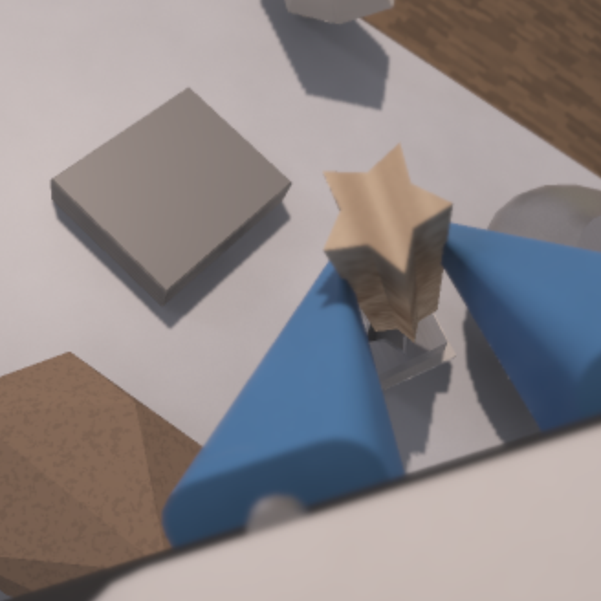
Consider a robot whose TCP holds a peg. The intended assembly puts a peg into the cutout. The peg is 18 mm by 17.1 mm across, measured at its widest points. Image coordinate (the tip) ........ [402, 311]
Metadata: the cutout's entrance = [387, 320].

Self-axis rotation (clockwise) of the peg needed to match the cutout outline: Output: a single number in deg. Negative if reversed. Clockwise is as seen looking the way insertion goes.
-7
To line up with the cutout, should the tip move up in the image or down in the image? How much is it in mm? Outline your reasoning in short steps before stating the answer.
Tip at [402, 311], cutout at [387, 320]
Gap along the axis ≈ 11.6 mm
Pushed straight in, it lands at [403, 316]
Its miss has a component of 3.5 px up in the image
Scale that way ≈ 3.34 px/mm
Offset = 3.5 / 3.34 = 1.0 mm
Final answer: down, 1.0 mm
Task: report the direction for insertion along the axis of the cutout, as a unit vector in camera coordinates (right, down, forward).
[0.20, 0.22, 0.96]
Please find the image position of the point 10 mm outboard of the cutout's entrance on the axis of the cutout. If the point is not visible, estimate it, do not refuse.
[385, 315]
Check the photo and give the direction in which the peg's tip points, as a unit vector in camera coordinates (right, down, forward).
[0.20, 0.22, 0.96]
